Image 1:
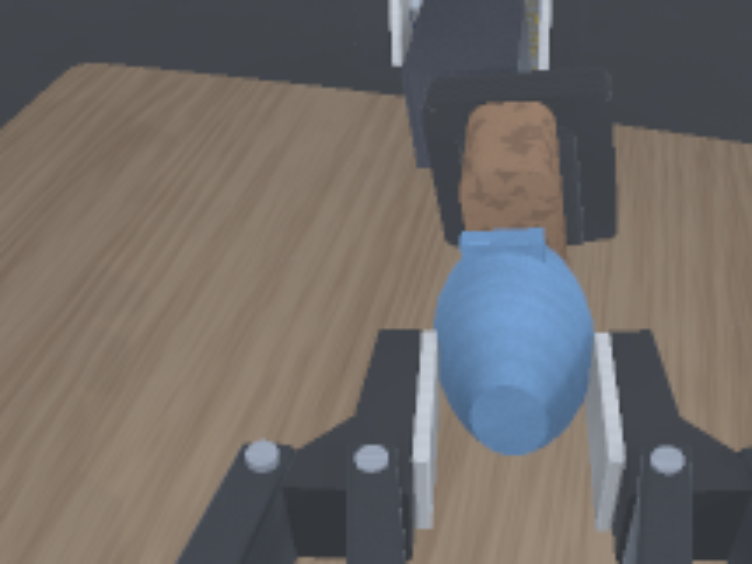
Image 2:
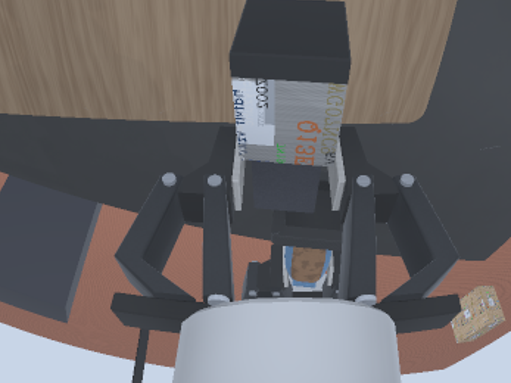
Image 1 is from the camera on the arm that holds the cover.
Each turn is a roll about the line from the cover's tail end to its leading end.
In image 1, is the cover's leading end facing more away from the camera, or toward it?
away
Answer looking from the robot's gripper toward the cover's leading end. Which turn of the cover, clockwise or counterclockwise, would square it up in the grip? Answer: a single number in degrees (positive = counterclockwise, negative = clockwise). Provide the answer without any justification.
-7
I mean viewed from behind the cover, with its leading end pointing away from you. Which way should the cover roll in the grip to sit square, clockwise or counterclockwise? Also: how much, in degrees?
7° clockwise
